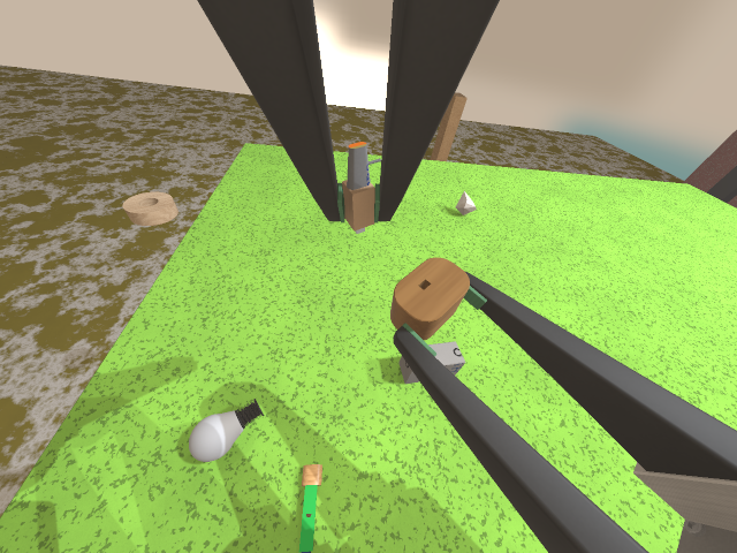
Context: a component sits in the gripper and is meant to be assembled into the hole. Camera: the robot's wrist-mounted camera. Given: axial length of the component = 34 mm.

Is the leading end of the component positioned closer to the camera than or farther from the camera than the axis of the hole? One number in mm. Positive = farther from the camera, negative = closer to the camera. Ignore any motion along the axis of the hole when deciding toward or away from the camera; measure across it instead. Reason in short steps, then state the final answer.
Tip at [359, 231], hole at [424, 284]
Gap along the axis ≈ 0.7 mm
Pushed straight in, it lands at [359, 232]
Its miss has a component of 44.7 px farther from the camera
Scale that way ≈ 2.05 px/mm
Offset = 44.7 / 2.05 = 21.8 mm
Final answer: 21.8
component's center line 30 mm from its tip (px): [357, 158]
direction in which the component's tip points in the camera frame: [-0.01, 0.59, 0.81]
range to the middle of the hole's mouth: 9.1 cm
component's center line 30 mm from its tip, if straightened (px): [357, 158]
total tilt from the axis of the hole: 0°
